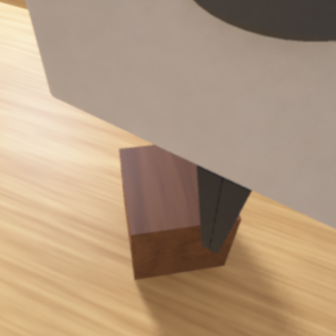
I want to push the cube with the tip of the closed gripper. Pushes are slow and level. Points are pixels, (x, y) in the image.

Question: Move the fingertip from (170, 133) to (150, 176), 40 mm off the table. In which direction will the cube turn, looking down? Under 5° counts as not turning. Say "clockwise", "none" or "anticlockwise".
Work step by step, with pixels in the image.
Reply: In the image, it goes mostly down.
The center of mass is at (173, 209). Projected to the push's height, it's at (174, 199).
The push's line passes left of the center of mass.
Pushing down, left of the center of mass, turns it counterclockwise.
Answer: anticlockwise
